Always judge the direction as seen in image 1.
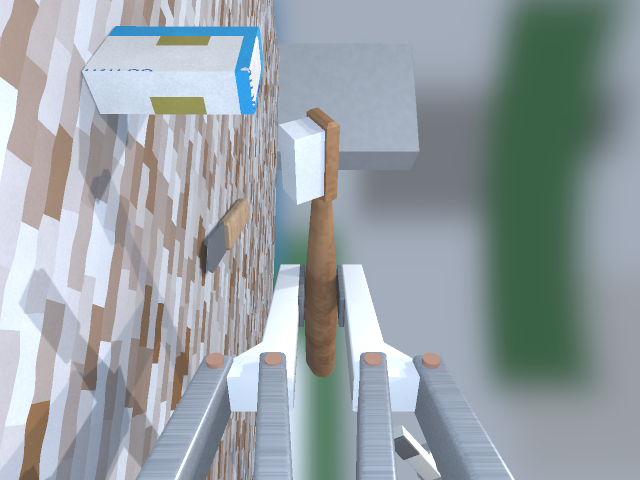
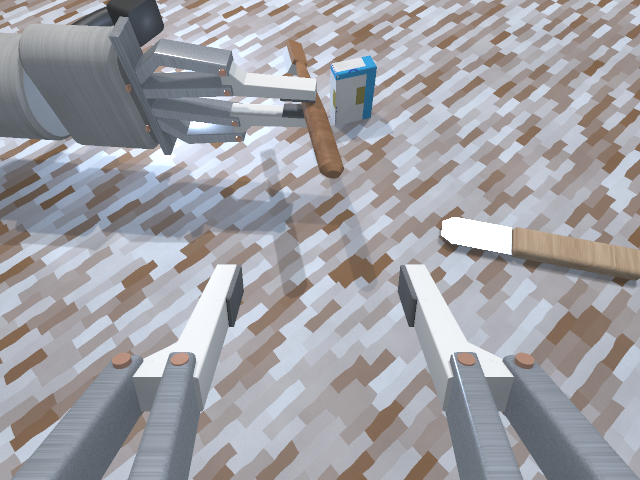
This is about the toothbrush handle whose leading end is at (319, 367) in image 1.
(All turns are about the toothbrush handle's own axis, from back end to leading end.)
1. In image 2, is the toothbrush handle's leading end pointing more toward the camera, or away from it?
Toward
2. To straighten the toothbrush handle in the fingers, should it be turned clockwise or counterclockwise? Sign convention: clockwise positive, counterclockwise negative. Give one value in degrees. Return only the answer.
+29.6
